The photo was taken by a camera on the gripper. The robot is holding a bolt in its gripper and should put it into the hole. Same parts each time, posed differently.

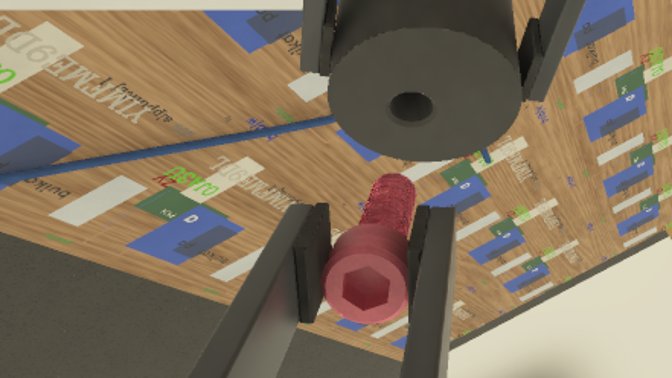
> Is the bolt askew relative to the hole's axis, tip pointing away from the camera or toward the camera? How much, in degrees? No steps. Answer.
Away, 28°
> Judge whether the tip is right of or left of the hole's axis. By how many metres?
Left, 0.0033 m
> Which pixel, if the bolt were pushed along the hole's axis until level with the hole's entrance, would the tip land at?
x=398, y=98

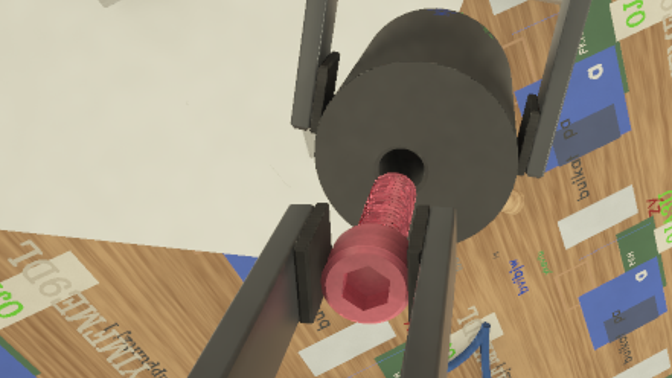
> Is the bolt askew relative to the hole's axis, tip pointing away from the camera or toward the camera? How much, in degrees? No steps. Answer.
0°
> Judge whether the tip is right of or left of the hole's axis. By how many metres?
Left, 0.0002 m
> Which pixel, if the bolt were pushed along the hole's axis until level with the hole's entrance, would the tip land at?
x=400, y=171

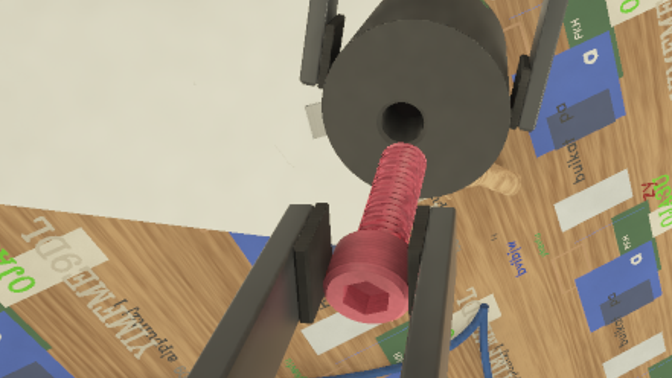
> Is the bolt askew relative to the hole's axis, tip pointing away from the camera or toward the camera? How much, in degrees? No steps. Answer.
Toward, 17°
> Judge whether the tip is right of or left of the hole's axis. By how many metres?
Right, 0.0030 m
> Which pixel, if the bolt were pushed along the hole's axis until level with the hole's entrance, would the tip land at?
x=417, y=116

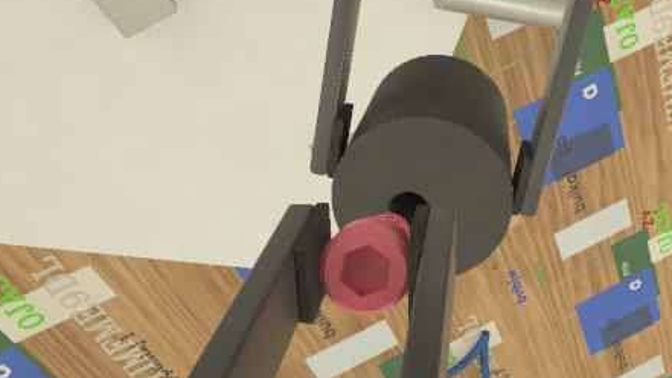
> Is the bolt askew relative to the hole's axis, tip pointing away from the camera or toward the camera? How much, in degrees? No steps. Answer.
Away, 19°
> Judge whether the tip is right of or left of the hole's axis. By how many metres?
Left, 0.0032 m
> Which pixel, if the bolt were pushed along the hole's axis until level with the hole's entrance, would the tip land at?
x=404, y=179

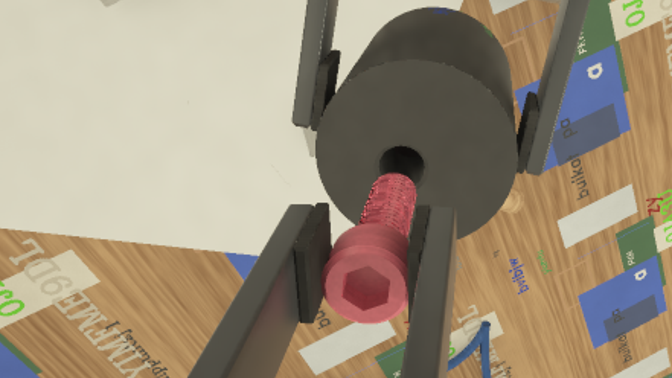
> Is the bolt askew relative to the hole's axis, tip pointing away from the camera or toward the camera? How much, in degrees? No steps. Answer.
0°
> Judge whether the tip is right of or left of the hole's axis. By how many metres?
0.0000 m
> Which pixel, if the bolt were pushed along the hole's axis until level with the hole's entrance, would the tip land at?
x=401, y=168
